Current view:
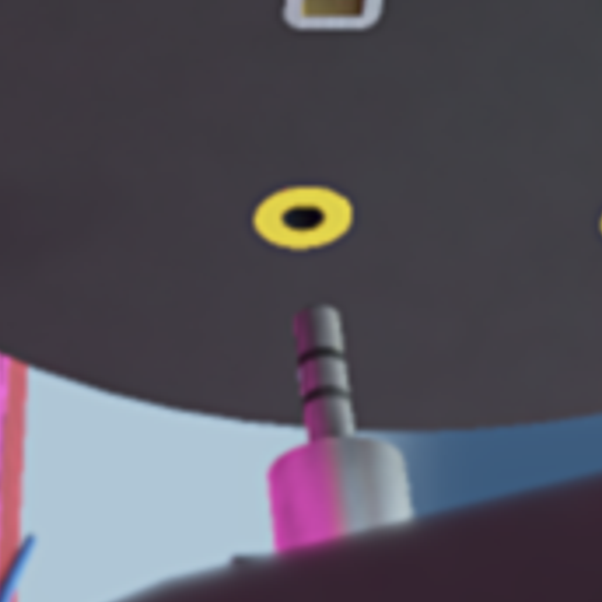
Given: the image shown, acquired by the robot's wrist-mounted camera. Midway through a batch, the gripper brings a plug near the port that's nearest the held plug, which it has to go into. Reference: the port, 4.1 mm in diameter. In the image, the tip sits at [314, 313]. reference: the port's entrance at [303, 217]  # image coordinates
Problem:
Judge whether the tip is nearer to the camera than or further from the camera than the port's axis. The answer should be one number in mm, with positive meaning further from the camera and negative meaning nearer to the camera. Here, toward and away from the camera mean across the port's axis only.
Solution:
-9
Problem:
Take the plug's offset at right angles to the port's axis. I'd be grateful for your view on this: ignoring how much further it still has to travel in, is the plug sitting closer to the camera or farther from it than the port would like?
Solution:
closer
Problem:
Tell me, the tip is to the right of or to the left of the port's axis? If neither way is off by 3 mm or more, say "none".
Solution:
none
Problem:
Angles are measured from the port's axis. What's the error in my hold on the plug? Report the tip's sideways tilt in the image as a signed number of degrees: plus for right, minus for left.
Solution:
-3°
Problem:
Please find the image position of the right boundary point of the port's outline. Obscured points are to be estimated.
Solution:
[326, 216]
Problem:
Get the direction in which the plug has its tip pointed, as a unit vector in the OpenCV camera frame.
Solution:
[-0.06, -0.88, 0.47]
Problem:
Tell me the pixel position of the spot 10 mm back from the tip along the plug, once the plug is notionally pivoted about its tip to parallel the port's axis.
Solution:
[321, 424]
